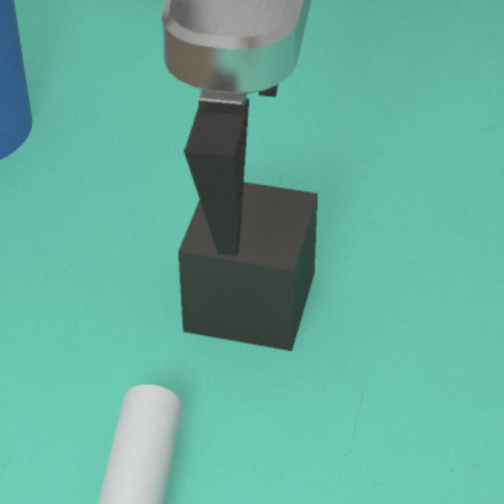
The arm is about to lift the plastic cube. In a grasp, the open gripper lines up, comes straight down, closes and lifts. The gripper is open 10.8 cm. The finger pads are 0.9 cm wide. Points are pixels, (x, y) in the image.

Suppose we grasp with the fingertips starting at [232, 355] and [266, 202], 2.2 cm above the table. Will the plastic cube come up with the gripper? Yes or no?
Yes
